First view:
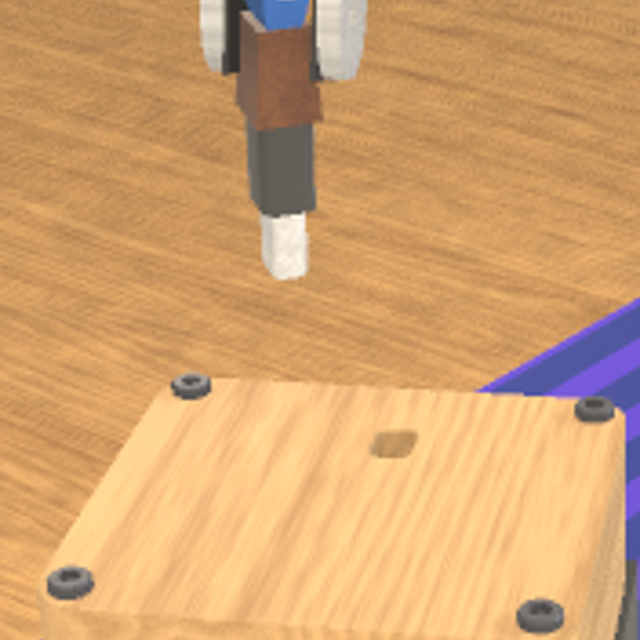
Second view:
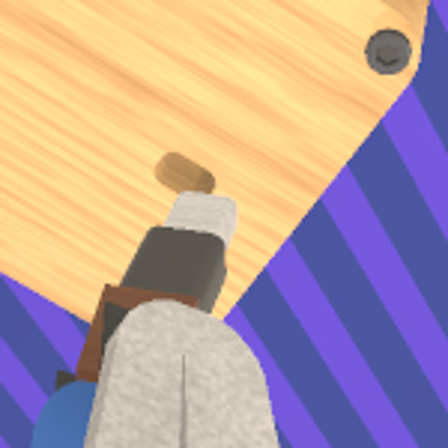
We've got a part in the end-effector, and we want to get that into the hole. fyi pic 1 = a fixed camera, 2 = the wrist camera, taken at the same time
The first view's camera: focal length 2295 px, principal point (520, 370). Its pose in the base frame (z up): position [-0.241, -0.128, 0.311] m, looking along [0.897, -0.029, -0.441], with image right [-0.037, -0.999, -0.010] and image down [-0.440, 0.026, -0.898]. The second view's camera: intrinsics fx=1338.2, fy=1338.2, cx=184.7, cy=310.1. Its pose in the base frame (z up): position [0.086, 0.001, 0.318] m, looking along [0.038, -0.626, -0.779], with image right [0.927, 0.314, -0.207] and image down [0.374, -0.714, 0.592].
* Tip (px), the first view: (284, 267)
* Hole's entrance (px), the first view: (393, 442)
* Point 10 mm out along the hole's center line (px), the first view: (391, 387)
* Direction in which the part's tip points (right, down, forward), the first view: [-0.02, 0.87, 0.49]
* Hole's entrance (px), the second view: (184, 178)
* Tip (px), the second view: (207, 210)
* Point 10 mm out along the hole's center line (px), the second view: (170, 211)
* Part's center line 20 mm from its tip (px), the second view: (167, 295)
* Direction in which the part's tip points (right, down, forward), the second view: [0.26, -0.59, 0.77]
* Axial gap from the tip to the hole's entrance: 29.3 mm
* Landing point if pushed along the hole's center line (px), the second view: (244, 108)
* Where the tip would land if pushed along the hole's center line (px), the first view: (294, 432)
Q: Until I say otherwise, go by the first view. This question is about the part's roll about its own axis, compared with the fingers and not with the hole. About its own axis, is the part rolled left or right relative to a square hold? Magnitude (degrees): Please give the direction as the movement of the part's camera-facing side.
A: Right, 31°
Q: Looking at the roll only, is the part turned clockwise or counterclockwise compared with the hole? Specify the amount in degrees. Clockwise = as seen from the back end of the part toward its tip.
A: Counterclockwise, 31°
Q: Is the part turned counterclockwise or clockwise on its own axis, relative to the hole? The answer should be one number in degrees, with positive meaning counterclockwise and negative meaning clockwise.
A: 31
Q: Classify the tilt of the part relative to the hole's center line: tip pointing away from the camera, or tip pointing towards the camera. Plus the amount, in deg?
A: Away, 3°
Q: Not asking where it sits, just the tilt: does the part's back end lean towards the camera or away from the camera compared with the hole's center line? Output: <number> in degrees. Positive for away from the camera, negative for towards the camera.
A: -3
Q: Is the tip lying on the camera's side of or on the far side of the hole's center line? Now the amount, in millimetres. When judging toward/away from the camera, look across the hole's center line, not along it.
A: Far side, 5.5 mm
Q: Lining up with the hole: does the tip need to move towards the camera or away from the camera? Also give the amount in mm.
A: Towards, 5.5 mm
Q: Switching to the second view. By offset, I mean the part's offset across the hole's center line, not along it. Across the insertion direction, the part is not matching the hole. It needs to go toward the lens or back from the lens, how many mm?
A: Back from the lens, 16.0 mm.
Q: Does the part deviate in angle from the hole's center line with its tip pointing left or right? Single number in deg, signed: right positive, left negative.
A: 3
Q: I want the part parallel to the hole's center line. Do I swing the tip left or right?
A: Left
